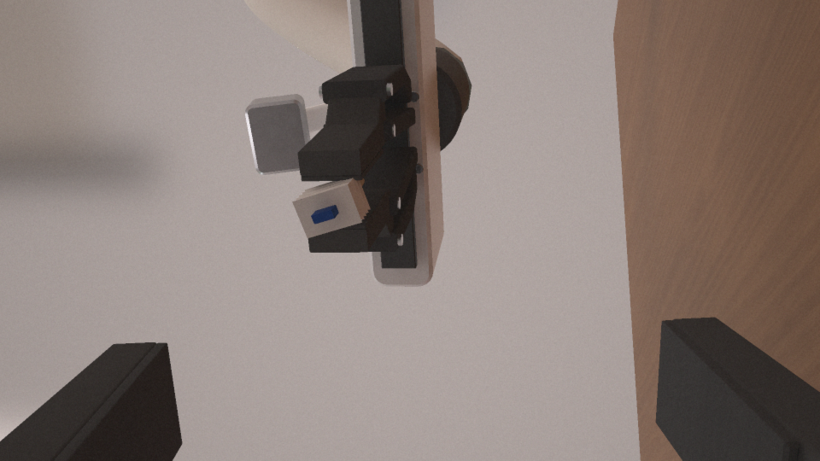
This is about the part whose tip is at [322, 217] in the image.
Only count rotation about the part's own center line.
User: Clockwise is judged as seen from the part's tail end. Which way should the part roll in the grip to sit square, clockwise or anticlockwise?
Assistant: Anticlockwise

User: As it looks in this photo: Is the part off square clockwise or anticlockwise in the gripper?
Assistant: Anticlockwise

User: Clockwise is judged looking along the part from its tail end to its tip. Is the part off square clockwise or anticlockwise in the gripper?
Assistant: Clockwise

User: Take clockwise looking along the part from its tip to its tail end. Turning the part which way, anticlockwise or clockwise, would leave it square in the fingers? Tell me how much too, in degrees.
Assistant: 15.9° clockwise
